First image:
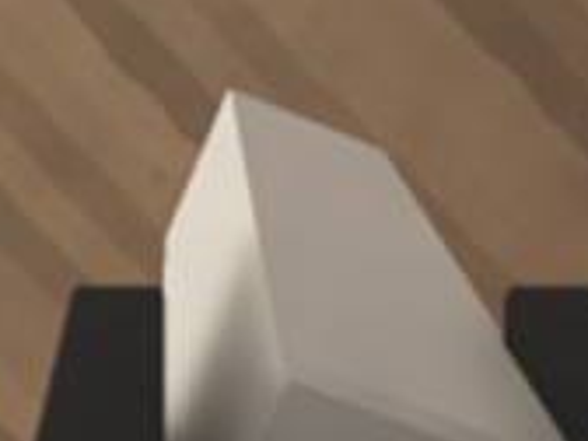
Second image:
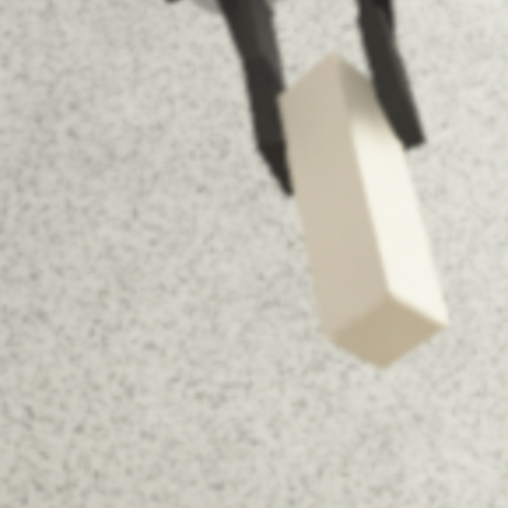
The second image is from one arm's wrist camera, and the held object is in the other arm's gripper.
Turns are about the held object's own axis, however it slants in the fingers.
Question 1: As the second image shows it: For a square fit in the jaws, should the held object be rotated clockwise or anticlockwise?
clockwise
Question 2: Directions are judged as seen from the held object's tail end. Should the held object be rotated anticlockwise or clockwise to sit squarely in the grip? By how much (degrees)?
22.2° anticlockwise
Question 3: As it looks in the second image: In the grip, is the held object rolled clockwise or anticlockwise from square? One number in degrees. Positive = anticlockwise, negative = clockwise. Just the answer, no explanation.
+22.2
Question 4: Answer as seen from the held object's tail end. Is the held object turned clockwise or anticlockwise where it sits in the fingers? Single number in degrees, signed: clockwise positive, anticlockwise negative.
+22.2
